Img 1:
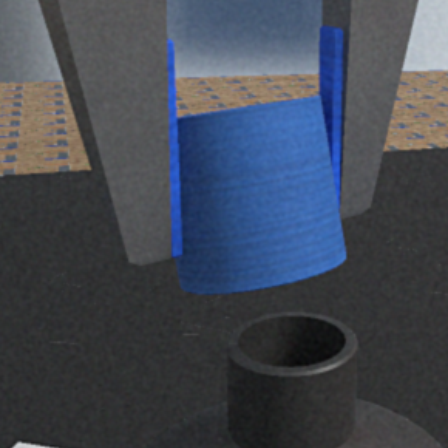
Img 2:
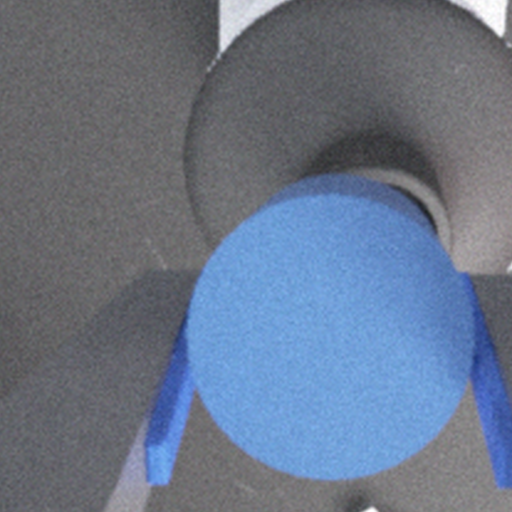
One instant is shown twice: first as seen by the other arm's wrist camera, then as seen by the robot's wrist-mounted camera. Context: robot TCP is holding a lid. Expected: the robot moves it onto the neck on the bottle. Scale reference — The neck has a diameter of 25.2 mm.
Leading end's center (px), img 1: (264, 271)
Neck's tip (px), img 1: (292, 340)
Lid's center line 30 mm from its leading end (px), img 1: (235, 108)
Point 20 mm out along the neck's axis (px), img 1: (292, 243)
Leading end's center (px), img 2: (338, 282)
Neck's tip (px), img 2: (373, 243)
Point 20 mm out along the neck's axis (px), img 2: (379, 303)
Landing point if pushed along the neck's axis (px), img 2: (338, 237)
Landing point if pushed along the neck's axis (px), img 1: (265, 346)

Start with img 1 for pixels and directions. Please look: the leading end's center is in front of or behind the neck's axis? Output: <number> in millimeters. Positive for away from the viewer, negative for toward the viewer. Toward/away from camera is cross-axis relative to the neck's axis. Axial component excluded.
-2.2

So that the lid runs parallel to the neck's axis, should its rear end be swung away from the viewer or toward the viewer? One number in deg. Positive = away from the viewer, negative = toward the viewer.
-12.2

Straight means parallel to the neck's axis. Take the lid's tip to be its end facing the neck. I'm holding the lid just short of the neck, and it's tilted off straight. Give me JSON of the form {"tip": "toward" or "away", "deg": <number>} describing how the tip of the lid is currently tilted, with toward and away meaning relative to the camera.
{"tip": "toward", "deg": 12.2}

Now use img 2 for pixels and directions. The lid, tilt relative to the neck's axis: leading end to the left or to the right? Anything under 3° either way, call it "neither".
neither
